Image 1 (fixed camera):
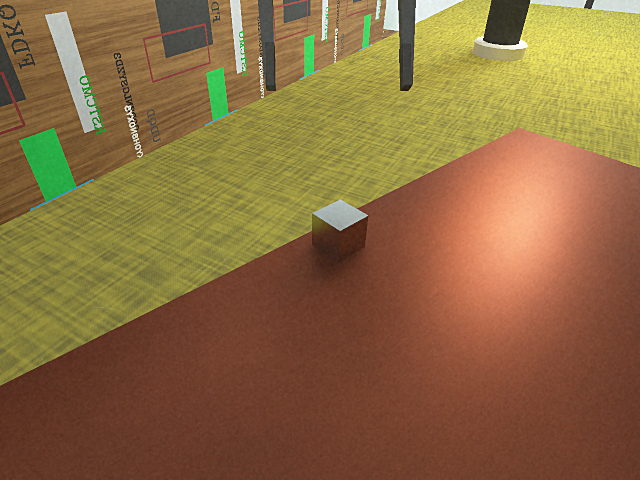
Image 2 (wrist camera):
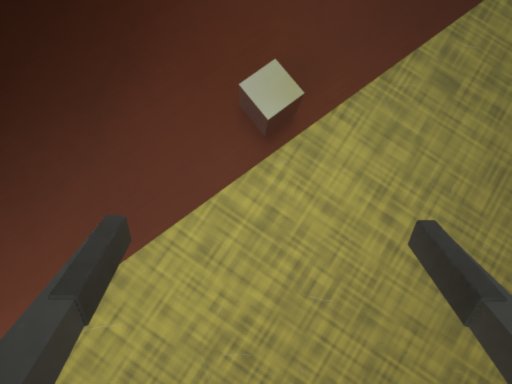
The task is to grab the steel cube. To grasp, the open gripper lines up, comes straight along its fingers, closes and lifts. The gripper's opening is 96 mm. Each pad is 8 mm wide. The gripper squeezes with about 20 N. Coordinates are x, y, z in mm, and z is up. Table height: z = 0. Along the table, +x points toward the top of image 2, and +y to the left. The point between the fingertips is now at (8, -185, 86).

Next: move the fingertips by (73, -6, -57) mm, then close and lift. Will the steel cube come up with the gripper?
No

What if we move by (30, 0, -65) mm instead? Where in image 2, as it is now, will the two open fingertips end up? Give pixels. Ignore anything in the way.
(176, 179) and (343, 182)

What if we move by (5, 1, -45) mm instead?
(162, 222) and (357, 225)

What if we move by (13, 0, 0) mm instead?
(132, 190) and (408, 195)

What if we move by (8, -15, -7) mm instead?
(180, 207) and (439, 211)

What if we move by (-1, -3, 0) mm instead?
(138, 233) and (419, 236)

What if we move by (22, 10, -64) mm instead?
(157, 193) and (328, 196)

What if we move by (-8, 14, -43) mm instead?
(133, 248) and (335, 250)
